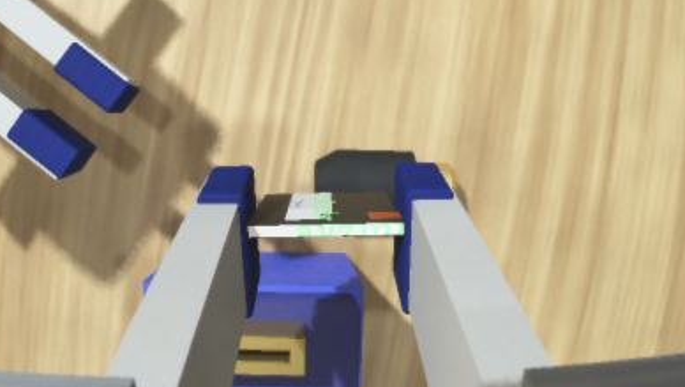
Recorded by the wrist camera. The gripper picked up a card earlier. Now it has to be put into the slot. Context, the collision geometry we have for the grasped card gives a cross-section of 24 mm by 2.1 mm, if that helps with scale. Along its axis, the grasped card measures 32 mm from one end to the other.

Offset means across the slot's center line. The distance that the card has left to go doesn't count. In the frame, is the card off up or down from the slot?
up
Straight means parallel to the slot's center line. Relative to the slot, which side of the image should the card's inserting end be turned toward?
Left
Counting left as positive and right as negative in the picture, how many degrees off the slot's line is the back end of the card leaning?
2.9°
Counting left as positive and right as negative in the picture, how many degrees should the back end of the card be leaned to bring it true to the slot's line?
-2.9°
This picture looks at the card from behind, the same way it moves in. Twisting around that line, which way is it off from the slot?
Counterclockwise.
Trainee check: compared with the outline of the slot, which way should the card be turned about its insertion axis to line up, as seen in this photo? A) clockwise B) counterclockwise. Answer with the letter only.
A
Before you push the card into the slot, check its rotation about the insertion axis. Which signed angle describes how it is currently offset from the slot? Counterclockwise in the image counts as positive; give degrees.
+2.8°
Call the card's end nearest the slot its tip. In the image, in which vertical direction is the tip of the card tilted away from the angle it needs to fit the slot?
Up
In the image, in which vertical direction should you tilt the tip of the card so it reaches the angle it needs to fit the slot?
Down
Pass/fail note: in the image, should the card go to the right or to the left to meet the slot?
To the left
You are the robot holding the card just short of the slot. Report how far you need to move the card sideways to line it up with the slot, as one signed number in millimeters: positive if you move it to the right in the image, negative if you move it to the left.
-19.7 mm
